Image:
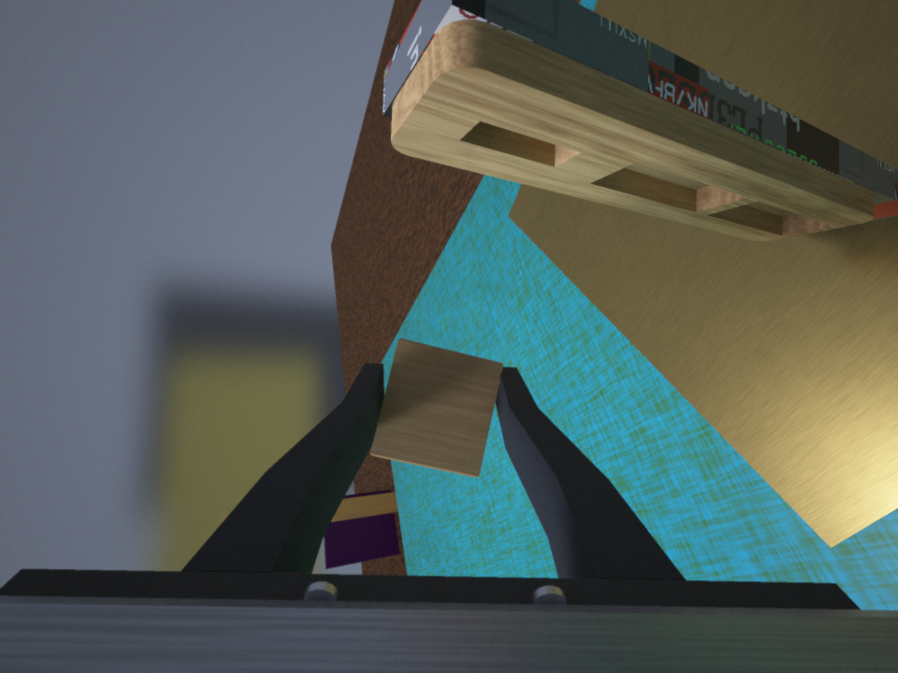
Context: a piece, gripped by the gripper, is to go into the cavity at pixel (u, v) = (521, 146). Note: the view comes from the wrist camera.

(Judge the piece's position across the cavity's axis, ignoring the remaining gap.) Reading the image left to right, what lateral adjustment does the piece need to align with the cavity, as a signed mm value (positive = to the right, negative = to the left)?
+22.4 mm

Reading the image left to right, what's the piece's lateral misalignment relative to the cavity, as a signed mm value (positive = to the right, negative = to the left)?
-22.4 mm

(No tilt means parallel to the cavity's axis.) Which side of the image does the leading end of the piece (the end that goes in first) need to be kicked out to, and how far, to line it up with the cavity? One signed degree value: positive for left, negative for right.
11°

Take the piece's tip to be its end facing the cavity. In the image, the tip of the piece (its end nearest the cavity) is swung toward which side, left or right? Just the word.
right

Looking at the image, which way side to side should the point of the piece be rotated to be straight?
Left

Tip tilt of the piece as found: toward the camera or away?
As found, the tip is tilted 6° away from the camera.

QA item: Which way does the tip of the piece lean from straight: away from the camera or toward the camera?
The tip leans 6° away from the camera.

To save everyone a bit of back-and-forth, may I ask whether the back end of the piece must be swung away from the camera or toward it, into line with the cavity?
Away

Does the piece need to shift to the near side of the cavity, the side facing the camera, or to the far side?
near

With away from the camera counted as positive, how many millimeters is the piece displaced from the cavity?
16.0 mm

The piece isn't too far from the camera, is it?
Yes, it is.
